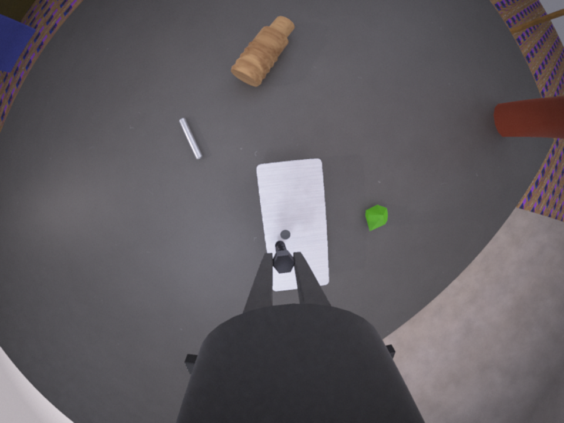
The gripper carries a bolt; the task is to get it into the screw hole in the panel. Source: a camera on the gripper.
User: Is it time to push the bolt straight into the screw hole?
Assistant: Not yet. Tilt the bolt's rear end 2° left and 4° farther from the camera, pivoting on its tip. Shift the bolt 7 mm right and 7 mm closer to the camera. Then push it straight in.
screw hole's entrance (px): (285, 234)
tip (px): (280, 245)
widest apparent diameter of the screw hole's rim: 11 px
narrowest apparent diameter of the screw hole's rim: 10 px
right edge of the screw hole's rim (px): (290, 234)
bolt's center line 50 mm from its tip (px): (283, 263)
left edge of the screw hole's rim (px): (280, 235)
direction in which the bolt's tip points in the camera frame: [-0.07, -0.14, 0.99]
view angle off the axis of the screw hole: 18°
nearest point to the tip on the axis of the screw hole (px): (285, 237)
